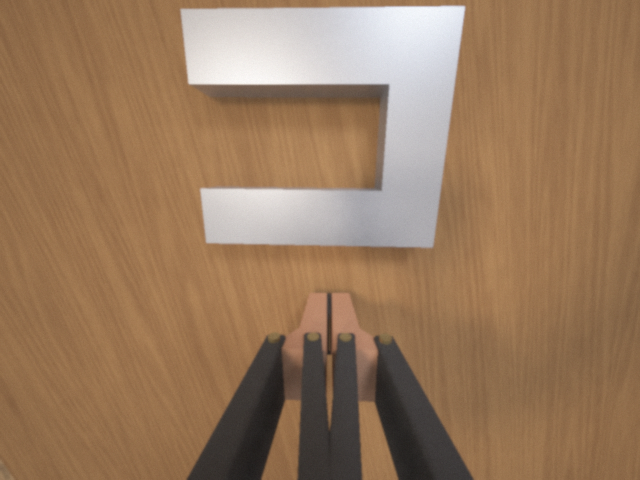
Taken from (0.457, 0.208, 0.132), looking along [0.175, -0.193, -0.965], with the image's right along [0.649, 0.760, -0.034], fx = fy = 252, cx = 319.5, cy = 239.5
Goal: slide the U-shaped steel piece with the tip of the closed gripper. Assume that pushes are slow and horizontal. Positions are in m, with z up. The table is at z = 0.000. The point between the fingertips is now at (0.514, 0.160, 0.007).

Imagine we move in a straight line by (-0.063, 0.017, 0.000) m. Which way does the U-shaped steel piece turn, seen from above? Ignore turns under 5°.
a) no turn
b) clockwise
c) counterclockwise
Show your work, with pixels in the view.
The push goes from (329, 312) to (275, 206).
In the view, it goes mostly up.
The center of mass is at (334, 142).
The push's line passes left of the center of mass.
Pushing up, left of the center of mass, turns it clockwise.
Answer: b
